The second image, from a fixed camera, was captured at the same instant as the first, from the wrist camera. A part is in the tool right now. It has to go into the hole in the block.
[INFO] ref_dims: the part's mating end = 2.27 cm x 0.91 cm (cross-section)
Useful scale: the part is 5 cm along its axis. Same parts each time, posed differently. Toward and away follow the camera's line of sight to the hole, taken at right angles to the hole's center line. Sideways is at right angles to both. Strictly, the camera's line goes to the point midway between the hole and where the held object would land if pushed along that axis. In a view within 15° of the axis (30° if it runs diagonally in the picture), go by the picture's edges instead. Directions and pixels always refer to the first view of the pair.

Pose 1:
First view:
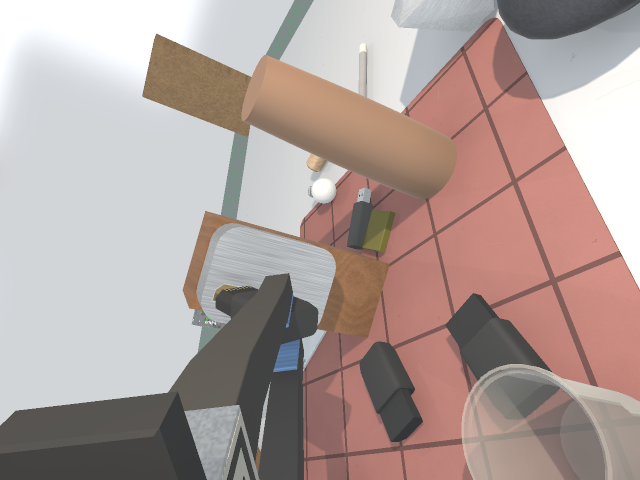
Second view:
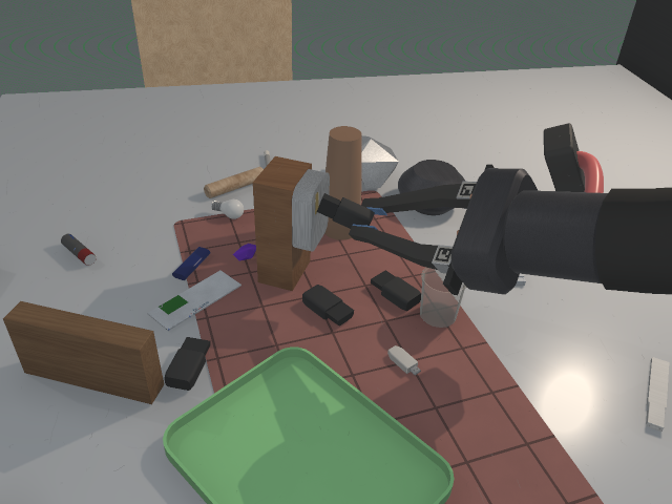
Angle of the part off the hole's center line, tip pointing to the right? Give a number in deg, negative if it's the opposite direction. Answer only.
-18
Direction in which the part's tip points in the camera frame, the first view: [-0.68, -0.14, 0.72]
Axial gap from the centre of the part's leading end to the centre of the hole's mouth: 3.7 mm

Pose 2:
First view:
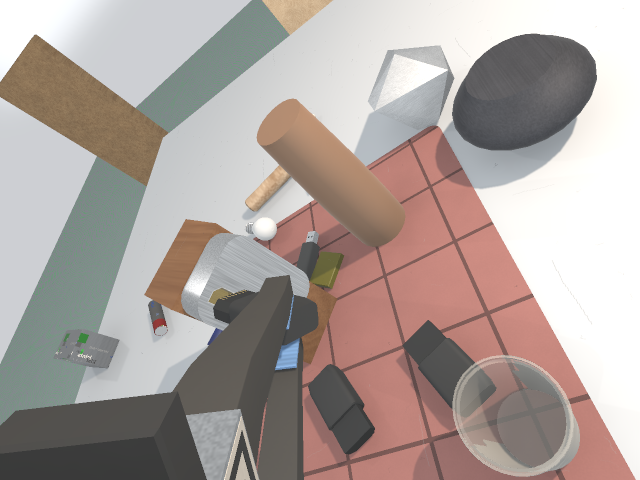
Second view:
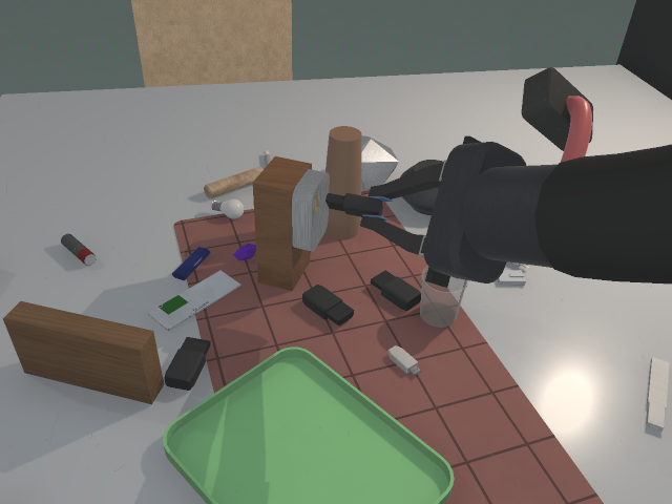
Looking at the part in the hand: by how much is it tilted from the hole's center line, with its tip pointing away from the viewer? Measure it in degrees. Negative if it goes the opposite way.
0
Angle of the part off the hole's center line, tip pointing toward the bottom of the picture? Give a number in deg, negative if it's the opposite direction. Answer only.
3
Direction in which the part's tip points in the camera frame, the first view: [-0.72, -0.06, 0.69]
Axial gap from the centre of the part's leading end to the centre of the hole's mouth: 11.2 mm

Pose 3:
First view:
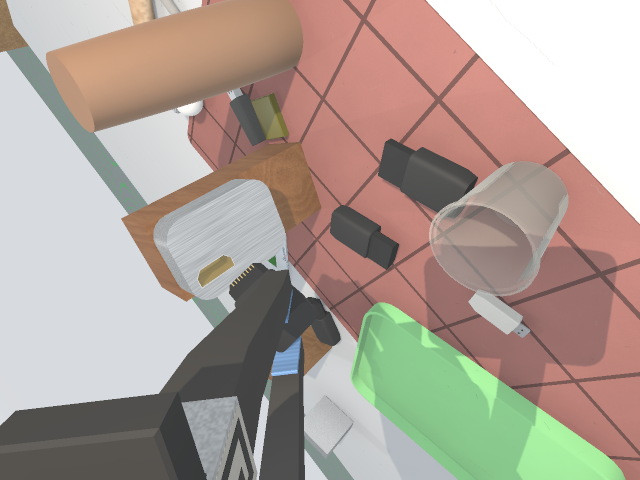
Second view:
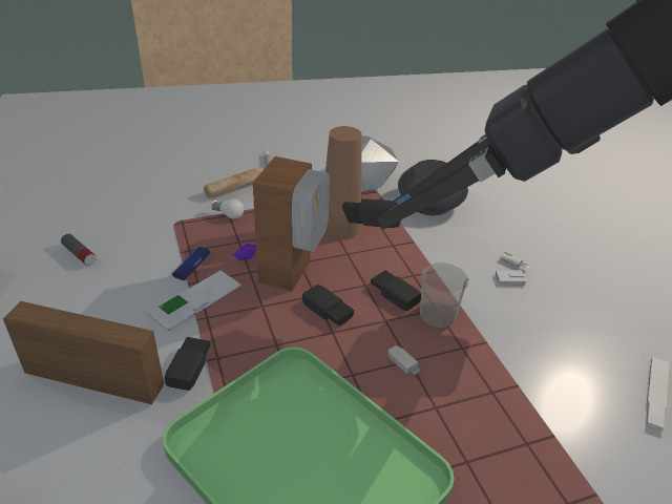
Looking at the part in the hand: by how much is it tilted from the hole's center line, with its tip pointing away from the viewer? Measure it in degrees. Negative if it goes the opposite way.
3
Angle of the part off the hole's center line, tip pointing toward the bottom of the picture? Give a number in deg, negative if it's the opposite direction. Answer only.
-13
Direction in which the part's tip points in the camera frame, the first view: [-0.54, -0.33, 0.77]
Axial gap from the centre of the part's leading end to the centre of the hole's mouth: 29.6 mm

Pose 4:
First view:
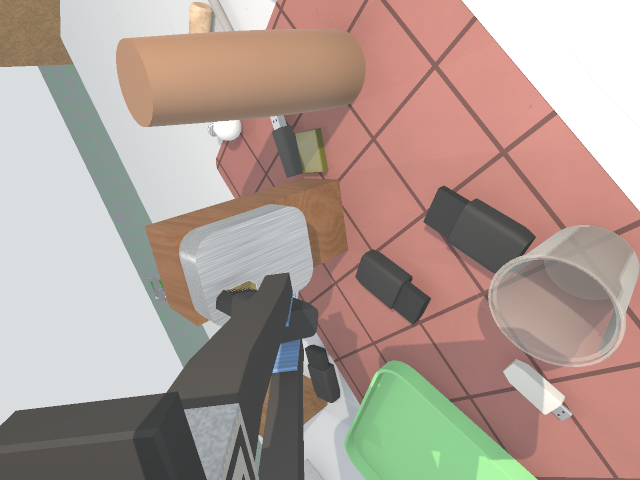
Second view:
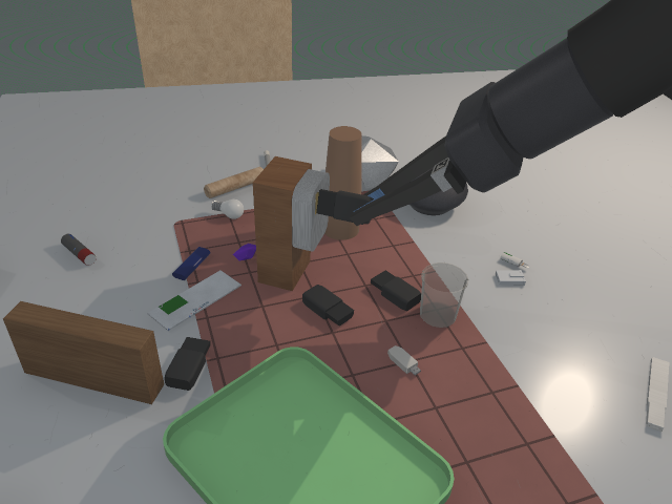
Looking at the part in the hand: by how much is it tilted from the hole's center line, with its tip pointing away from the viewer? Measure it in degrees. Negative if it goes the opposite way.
1
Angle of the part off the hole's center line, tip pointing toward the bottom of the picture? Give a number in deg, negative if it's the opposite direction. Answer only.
1
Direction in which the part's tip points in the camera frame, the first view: [-0.68, -0.12, 0.73]
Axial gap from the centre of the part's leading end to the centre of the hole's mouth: 2.0 mm

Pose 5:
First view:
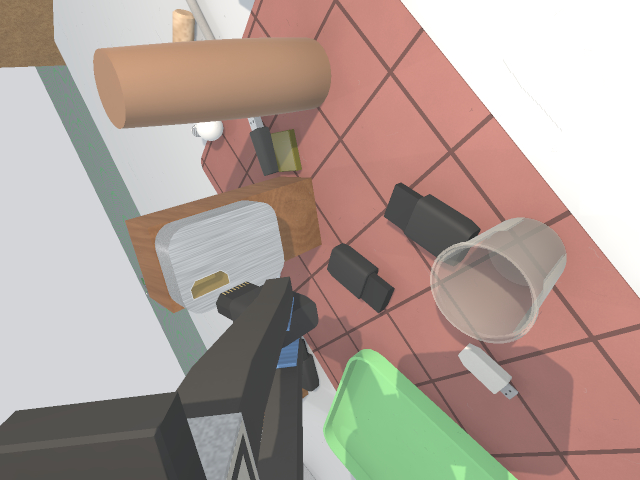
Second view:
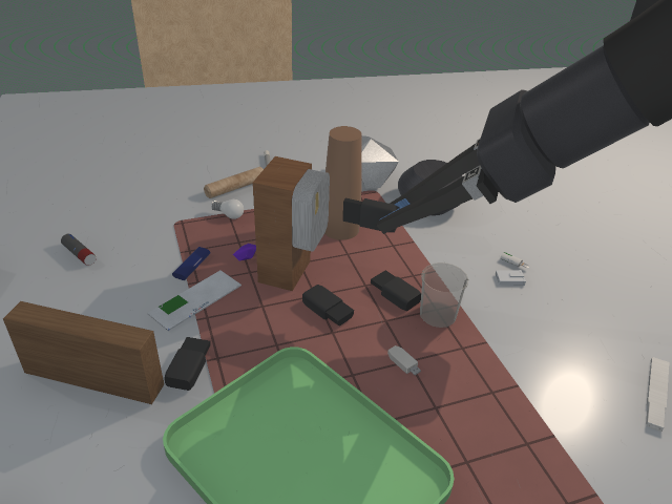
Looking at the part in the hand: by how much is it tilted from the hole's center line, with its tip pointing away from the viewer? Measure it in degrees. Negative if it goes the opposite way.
0
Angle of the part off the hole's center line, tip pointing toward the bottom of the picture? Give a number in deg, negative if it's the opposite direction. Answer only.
0
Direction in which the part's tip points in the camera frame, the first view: [-0.68, -0.14, 0.72]
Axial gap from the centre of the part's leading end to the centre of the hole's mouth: 27.3 mm

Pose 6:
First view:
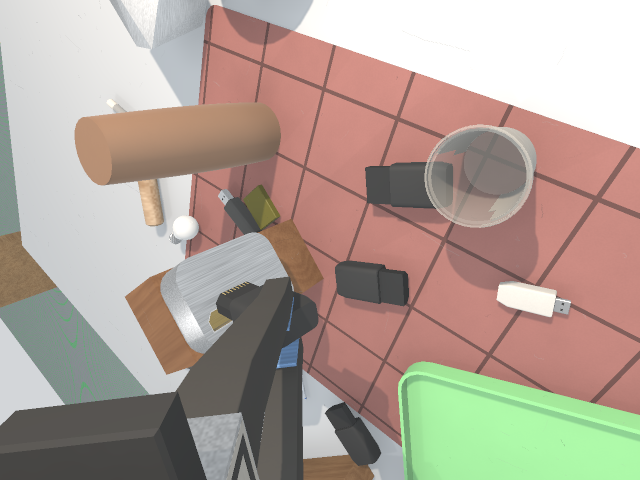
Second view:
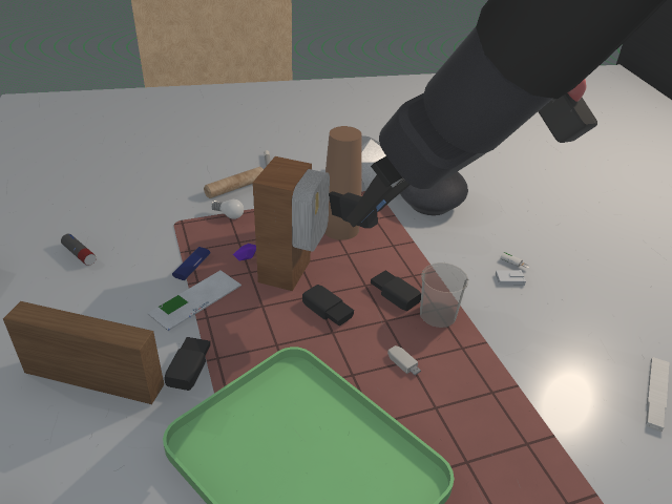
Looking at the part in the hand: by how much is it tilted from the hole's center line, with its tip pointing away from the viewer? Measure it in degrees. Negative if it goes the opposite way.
12
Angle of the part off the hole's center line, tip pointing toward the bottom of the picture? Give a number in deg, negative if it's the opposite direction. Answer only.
-27
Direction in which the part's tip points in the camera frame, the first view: [-0.68, -0.14, 0.72]
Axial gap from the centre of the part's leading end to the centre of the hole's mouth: 14.1 mm
